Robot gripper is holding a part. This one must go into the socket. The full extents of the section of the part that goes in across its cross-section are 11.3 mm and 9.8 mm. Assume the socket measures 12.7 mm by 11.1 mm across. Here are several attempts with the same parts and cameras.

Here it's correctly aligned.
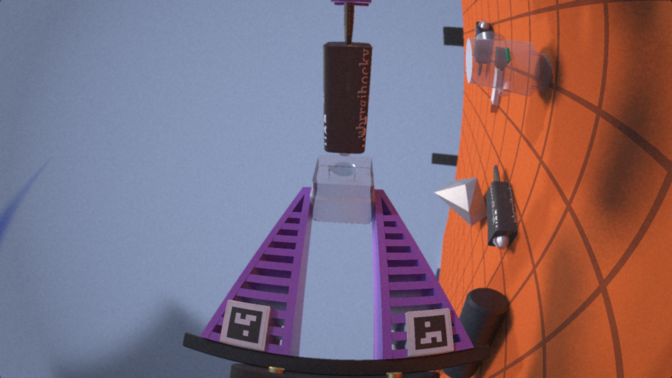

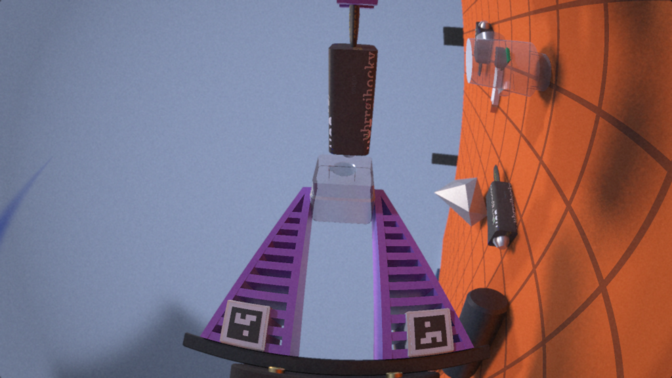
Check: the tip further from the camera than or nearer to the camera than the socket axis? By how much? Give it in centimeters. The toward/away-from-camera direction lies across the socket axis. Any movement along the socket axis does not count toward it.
further, 0.03 cm

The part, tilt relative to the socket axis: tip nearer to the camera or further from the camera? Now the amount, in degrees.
further, 1 degree

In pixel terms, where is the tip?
(348, 154)

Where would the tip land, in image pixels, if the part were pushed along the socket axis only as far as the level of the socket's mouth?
(348, 168)

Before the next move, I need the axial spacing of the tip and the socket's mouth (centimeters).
0.79 cm

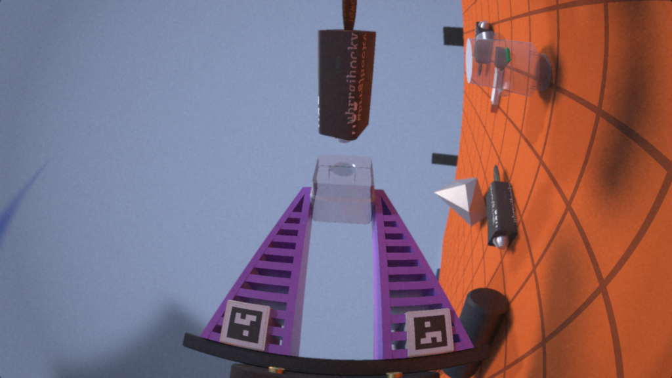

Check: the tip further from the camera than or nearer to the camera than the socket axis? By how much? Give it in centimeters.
further, 0.25 cm

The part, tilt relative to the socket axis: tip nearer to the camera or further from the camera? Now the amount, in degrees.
0 degrees

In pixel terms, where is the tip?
(344, 139)

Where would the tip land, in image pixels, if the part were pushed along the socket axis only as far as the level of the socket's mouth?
(343, 165)

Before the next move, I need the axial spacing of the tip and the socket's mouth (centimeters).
1.41 cm

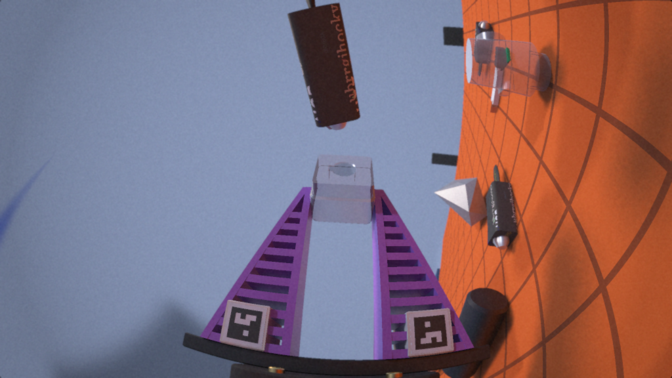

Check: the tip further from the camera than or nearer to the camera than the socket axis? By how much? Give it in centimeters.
nearer, 0.30 cm

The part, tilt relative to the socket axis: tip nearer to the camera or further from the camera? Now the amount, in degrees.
further, 1 degree

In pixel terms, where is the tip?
(338, 126)

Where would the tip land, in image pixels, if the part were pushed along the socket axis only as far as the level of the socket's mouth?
(337, 172)

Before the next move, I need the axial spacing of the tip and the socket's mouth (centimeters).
2.31 cm

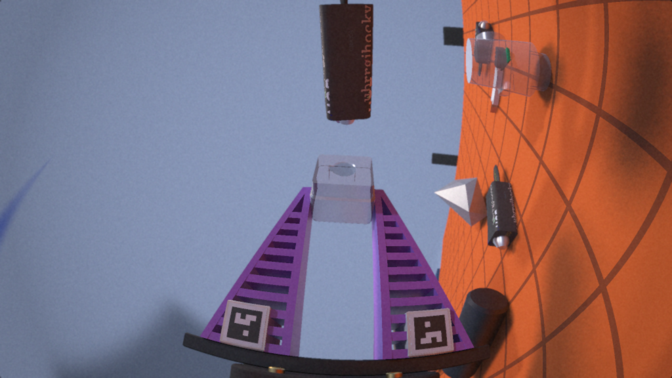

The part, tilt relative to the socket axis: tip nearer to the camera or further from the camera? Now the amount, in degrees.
further, 4 degrees

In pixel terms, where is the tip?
(346, 121)

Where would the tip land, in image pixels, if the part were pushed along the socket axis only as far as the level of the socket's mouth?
(344, 168)

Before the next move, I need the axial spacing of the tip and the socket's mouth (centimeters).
2.43 cm

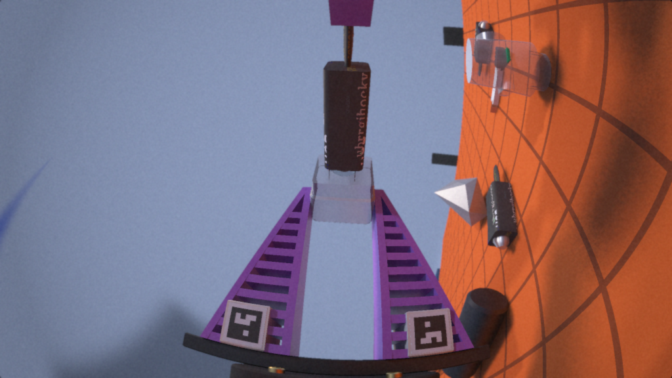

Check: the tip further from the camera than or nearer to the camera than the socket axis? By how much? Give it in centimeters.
0.00 cm

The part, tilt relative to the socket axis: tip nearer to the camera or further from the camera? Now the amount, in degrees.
0 degrees

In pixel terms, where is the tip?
(344, 168)

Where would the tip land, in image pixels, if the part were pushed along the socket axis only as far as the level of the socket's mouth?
(344, 168)

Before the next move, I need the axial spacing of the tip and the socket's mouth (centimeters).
0.02 cm

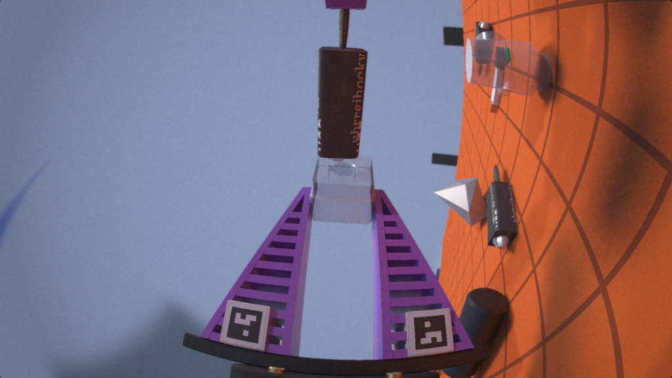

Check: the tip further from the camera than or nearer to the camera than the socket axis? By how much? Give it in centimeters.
nearer, 0.19 cm

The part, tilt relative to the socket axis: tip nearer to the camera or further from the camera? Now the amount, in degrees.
nearer, 2 degrees

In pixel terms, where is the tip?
(337, 158)

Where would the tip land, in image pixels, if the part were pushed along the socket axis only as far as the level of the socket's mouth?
(337, 170)

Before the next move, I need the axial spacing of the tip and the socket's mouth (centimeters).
0.69 cm

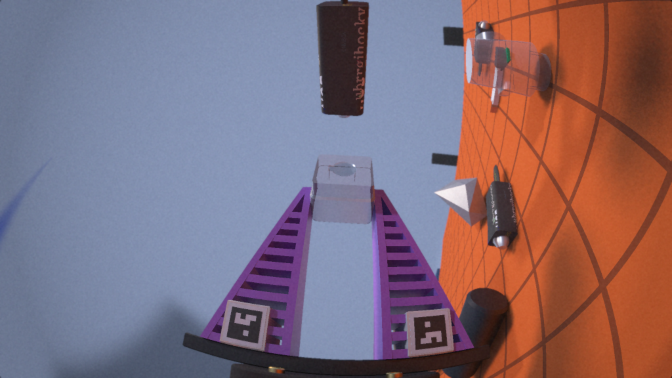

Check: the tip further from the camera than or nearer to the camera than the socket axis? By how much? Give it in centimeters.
further, 0.56 cm

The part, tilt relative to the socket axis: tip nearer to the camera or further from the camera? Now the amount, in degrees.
further, 10 degrees

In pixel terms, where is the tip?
(343, 114)

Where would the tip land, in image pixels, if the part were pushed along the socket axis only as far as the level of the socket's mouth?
(342, 162)

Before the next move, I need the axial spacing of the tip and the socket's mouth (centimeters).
2.52 cm
